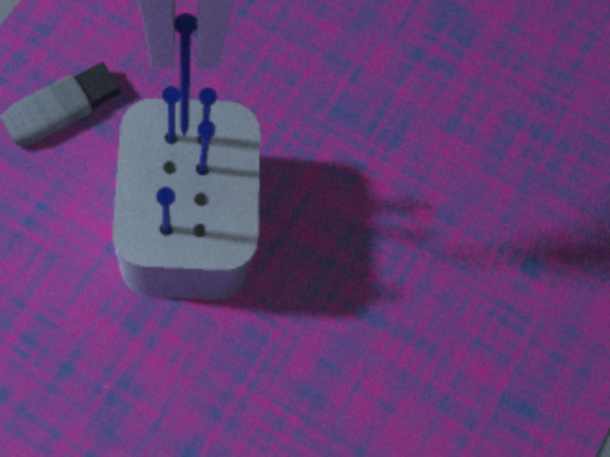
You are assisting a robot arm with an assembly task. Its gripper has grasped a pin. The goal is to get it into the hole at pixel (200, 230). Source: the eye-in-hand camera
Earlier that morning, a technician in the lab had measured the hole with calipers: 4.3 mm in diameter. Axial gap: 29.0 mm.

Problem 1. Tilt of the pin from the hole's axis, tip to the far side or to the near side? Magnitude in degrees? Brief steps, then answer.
Tip at [184, 136]
30 mm back along its center line: [185, 39]
If it were straight, that would be at [186, 61]
The difference has a component of 24.3 px to the far side
At about 4.24 px/mm, that's 24.3 / 4.24 = 5.7 mm
Its upper end leans asin(5.7 / 30) = 11° that way, so its tip points to the near side
Answer: 11° to the near side

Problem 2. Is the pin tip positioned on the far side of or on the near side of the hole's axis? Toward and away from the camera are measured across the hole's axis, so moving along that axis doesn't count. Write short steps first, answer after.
Tip at [184, 136], hole at [200, 230]
Gap along the axis ≈ 29.0 mm
Pushed straight in, it lands at [182, 187]
Its miss has a component of 42.3 px to the far side
Scale that way ≈ 3.21 px/mm
Offset = 42.3 / 3.21 = 13.2 mm
Answer: far side

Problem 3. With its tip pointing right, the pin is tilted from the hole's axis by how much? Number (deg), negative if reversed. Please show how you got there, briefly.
Tip at [184, 136]
30 mm back along its center line: [185, 39]
If it were straight, that would be at [186, 61]
The difference has a component of 3.0 px left
At about 4.85 px/mm, that's 3.0 / 4.85 = 0.6 mm
Its upper end leans asin(0.6 / 30) = 1° that way, so its tip points right
Answer: +1

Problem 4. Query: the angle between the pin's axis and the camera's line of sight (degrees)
40
